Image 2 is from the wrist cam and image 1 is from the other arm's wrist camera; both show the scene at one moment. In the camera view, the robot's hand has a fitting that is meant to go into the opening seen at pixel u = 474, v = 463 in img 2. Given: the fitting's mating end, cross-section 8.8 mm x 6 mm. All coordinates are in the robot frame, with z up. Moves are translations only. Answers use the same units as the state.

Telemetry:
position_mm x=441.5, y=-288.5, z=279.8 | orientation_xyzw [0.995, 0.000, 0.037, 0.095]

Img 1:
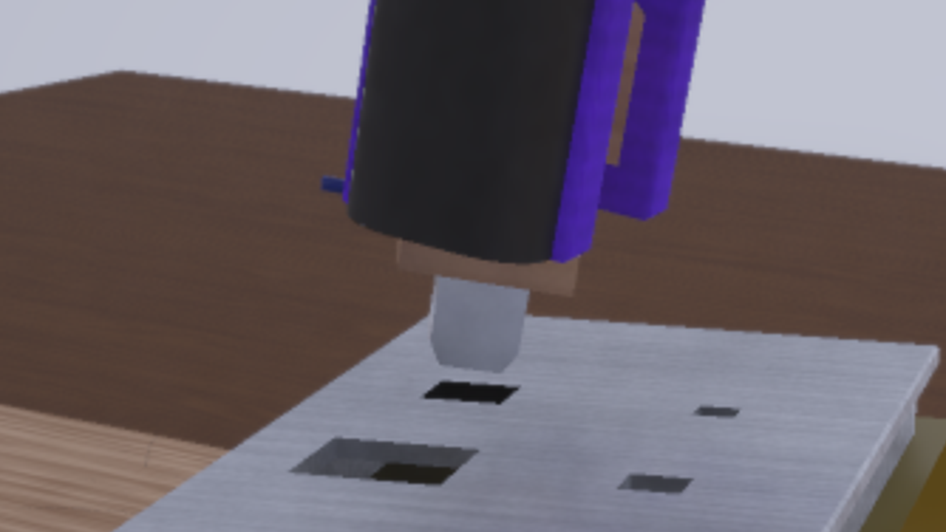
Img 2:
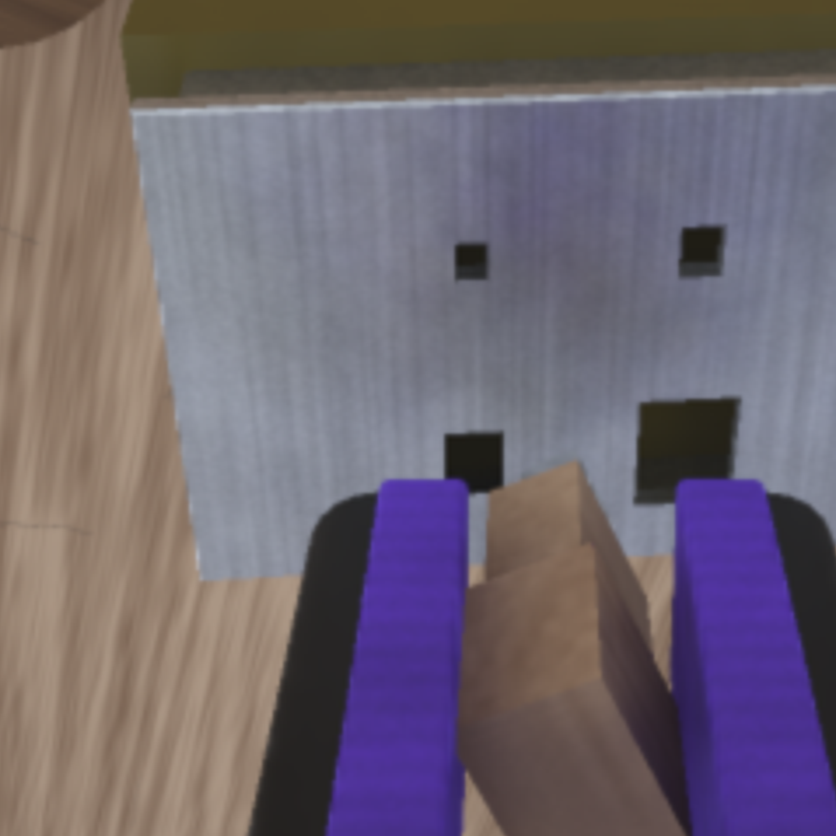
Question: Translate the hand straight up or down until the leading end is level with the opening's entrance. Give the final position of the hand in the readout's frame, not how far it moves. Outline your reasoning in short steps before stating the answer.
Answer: Now at x=441.5, y=-288.5, z=279.8
Move by x=0.0, y=0.0, z=-6.2
x: 441.5 + 0.0 = 441.5
y: -288.5 + 0.0 = -288.5
z: 279.8 - 6.2 = 273.6
Answer: x=441.5, y=-288.5, z=273.6
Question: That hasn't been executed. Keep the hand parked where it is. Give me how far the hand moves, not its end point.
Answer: x=0.0, y=0.0, z=0.0
